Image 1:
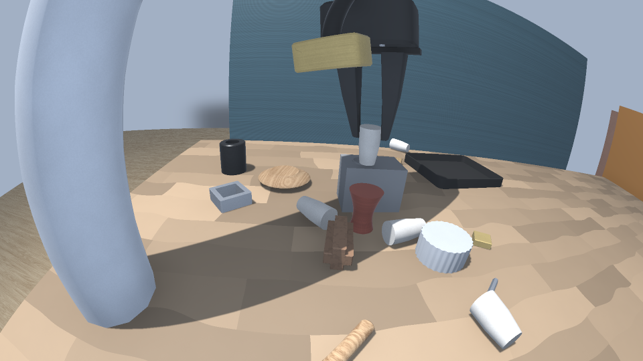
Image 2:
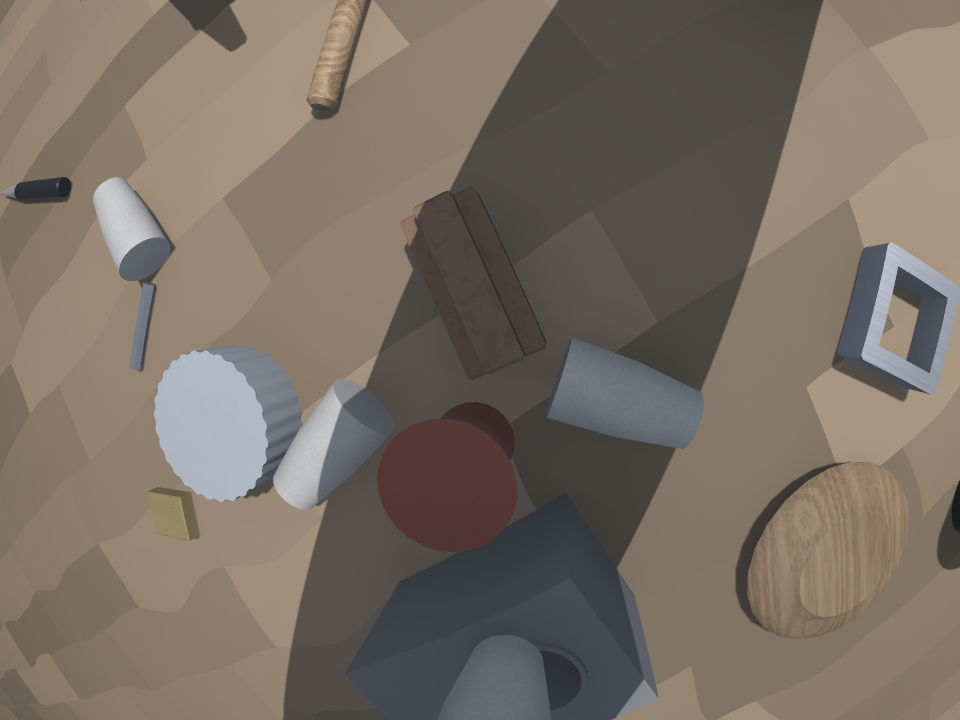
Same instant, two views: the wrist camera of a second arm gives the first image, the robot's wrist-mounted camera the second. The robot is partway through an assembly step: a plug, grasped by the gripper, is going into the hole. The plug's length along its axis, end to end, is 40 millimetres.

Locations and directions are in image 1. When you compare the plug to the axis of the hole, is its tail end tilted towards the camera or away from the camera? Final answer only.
towards
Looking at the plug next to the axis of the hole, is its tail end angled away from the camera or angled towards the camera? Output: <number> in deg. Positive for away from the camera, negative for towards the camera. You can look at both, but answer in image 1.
-3
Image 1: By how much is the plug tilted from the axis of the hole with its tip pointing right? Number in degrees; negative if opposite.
1
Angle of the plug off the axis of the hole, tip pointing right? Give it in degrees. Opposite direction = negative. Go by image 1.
1
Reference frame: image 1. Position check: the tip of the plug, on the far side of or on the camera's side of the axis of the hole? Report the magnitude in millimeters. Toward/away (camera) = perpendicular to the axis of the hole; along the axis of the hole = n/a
camera's side, 9 mm
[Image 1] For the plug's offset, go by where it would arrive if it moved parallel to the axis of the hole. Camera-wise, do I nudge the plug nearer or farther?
farther
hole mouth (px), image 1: [363, 160]
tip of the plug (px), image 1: [366, 162]
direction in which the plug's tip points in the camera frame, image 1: [-0.05, 0.89, 0.46]
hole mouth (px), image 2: [535, 683]
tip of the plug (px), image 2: [507, 662]
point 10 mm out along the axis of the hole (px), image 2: [532, 711]
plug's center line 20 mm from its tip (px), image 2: [496, 718]
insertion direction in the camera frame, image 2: [0.15, -0.10, 0.98]
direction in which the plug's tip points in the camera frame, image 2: [0.15, -0.04, 0.99]
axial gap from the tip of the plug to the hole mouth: 1 mm
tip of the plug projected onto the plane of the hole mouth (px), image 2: [507, 661]
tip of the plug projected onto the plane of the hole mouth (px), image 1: [366, 163]
